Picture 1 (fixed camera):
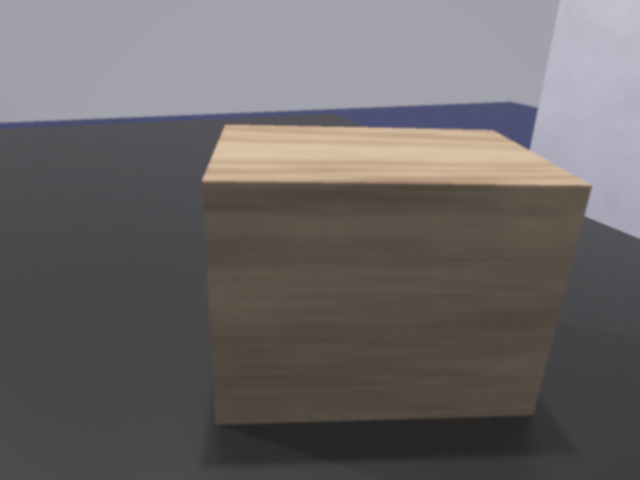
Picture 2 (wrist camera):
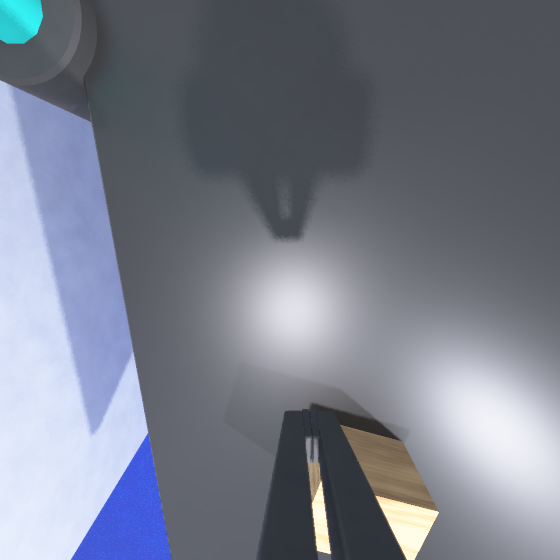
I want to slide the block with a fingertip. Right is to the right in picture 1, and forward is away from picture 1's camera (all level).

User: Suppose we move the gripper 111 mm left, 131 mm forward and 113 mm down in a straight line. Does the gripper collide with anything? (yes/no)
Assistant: yes
